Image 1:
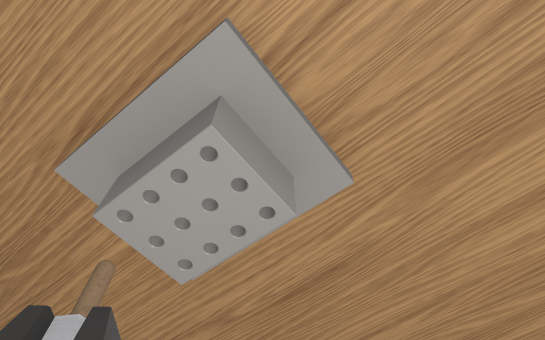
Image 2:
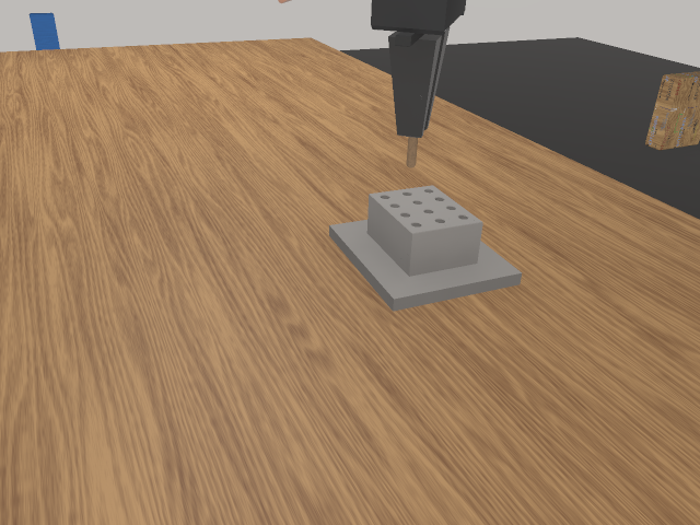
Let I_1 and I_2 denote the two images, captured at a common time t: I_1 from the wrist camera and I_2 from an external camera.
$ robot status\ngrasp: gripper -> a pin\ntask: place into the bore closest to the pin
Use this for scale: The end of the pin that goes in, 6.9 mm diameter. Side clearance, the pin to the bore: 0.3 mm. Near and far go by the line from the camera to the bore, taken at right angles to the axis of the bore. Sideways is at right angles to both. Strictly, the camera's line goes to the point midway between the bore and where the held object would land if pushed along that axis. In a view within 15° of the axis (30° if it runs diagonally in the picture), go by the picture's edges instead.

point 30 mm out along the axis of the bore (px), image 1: [129, 241]
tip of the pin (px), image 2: [410, 167]
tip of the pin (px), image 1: [108, 262]
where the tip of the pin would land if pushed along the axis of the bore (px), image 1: [140, 200]
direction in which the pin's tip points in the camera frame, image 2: [-0.04, 0.88, 0.47]
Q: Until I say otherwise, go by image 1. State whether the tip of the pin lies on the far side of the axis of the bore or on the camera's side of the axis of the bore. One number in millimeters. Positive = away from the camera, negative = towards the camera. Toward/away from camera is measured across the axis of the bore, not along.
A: 4.1
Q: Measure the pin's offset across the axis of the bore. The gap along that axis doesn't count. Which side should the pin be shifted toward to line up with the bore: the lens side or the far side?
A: the lens side
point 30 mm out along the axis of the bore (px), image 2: [408, 177]
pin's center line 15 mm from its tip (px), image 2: [412, 147]
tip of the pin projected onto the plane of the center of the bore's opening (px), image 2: [406, 217]
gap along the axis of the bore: 39.7 mm
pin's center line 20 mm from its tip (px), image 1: [86, 307]
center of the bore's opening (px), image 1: [150, 197]
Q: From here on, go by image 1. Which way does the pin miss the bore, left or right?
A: left
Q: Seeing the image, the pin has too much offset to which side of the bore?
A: The left
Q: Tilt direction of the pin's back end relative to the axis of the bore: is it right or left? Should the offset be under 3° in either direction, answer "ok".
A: ok
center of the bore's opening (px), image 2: [405, 214]
